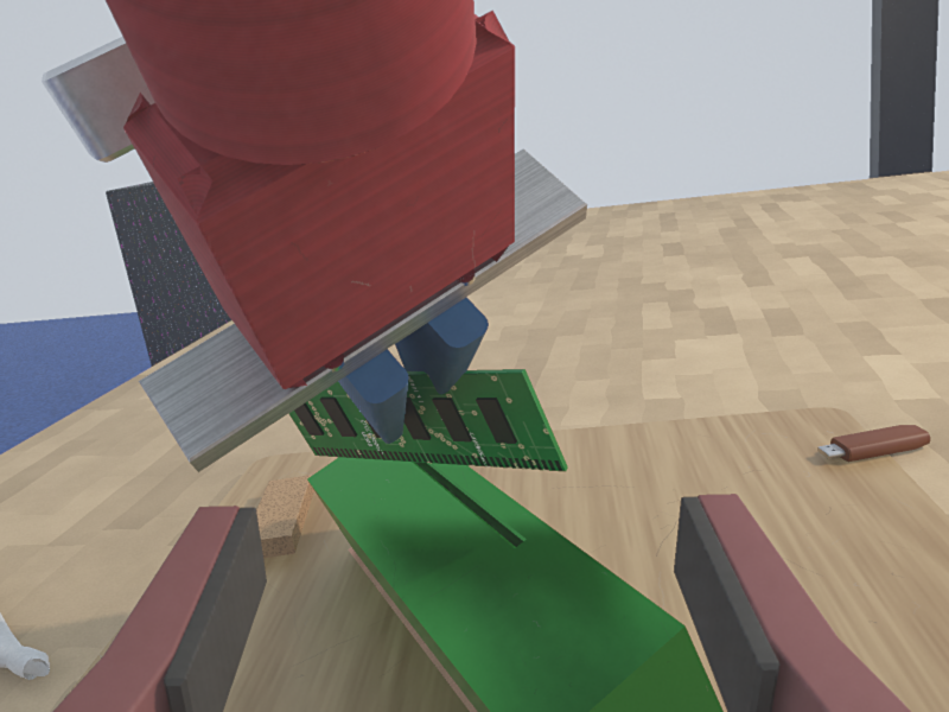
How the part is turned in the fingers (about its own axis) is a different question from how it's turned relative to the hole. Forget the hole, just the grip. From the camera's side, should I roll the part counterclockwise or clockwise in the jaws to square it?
clockwise
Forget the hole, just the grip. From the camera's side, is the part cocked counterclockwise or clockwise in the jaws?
counterclockwise
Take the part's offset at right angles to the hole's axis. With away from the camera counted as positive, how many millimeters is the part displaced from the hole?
-9 mm
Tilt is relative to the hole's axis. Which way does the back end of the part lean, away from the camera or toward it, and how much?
Toward the camera, 4 degrees.
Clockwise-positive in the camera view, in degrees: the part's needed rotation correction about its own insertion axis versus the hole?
29°
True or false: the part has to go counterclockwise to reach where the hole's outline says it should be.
False.
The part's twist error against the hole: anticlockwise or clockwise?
The twist error is anticlockwise.
